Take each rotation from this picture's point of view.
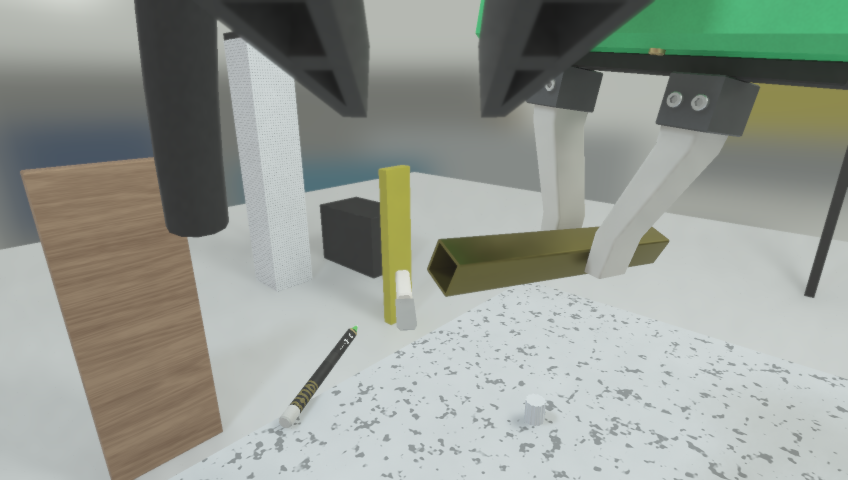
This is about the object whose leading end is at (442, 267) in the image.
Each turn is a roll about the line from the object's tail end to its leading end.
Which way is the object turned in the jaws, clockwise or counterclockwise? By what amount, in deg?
17° clockwise
